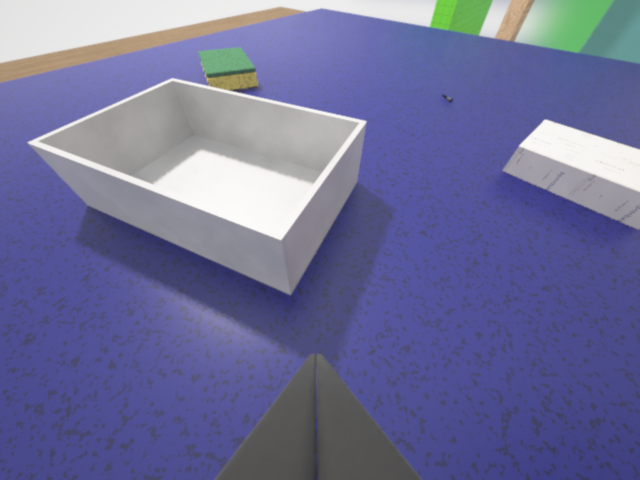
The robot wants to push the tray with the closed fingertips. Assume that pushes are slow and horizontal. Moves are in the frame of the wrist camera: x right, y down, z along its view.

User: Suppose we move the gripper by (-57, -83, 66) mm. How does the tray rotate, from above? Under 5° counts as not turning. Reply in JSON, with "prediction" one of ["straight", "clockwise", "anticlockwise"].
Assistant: {"prediction": "anticlockwise"}
